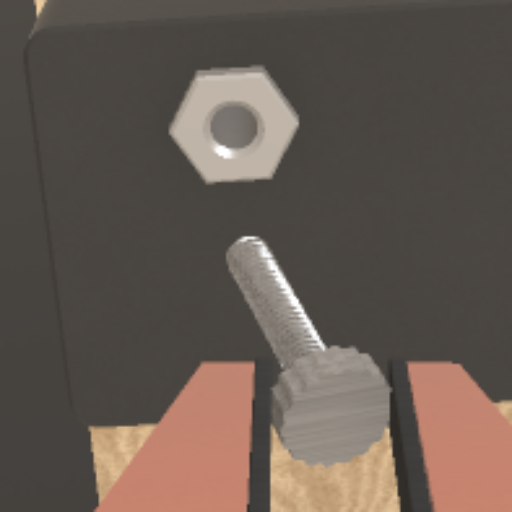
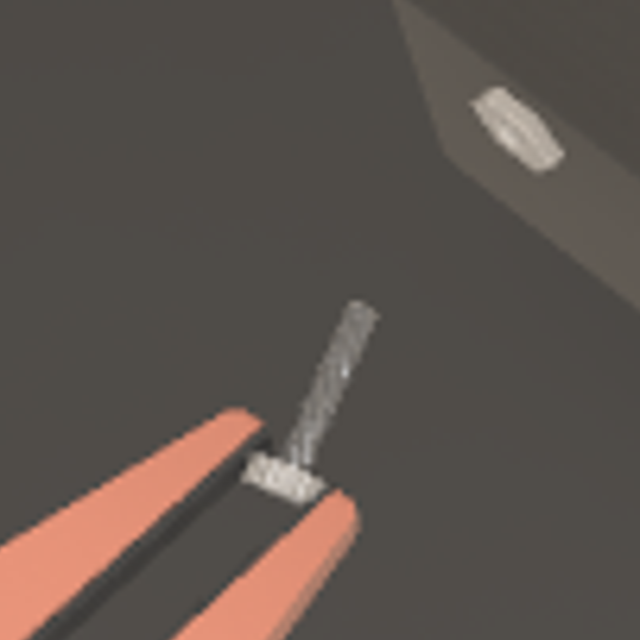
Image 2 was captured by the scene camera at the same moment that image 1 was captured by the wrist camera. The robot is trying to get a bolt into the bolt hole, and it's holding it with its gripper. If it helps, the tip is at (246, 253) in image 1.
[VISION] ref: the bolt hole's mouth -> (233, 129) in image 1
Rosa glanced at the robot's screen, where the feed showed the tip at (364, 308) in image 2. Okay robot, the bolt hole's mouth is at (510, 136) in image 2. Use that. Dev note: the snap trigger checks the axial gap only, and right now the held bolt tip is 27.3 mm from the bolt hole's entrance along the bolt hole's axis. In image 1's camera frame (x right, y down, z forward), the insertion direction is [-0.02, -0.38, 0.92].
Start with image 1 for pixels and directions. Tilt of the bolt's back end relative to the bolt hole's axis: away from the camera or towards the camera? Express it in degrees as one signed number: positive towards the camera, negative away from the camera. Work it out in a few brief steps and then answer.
Tip at (246, 253)
20 mm back along its center line: (320, 387)
If it were straight, that would be at (241, 355)
The difference has a component of 34.3 px away from the camera
At about 11.22 px/mm, that's 34.3 / 11.22 = 3.1 mm
Its back end leans asin(3.1 / 20) = 9° that way, so its tip points towards the camera
Final answer: -9
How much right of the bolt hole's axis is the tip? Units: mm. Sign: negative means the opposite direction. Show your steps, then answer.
Tip at (246, 253), bolt hole at (233, 129)
Gap along the axis ≈ 27.3 mm
Pushed straight in, it lands at (252, 146)
Its miss has a component of 19.7 px right
Scale that way ≈ 9.78 px/mm
Offset = 19.7 / 9.78 = 2.0 mm
Final answer: 2.0
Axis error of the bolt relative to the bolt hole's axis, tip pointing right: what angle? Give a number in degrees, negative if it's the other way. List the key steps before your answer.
Tip at (246, 253)
20 mm back along its center line: (320, 387)
If it were straight, that would be at (241, 355)
The difference has a component of 82.3 px right
At about 12.58 px/mm, that's 82.3 / 12.58 = 6.5 mm
Its back end leans asin(6.5 / 20) = 19° that way, so its tip points left
Final answer: -19
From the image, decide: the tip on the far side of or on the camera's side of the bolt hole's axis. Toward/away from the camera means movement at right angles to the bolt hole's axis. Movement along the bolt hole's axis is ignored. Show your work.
Image 1: tip at (246, 253), bolt hole at (233, 129)
Image 2: tip at (364, 308), bolt hole at (510, 136)
Let g be the gap along the axis, d the offset away from image 1's camera, and s the offset to the right in image 1
s ≈ 2.0 mm
In image 1 it looks 10.9 mm out along the axis: 0.34 g + 0.94 d - 0.01 s = 10.9
In image 2 it looks 26.6 mm out along the axis: 0.97 g + 0.25 d - 0.07 s = 26.6
Solving: g = 27.1 mm, d = 1.8 mm
Final answer: far side
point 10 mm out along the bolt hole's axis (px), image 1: (231, 164)
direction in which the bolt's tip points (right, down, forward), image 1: [-0.34, -0.52, 0.78]
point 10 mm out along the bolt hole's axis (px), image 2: (453, 192)
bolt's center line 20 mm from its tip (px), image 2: (294, 462)
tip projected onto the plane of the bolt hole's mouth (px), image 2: (523, 152)
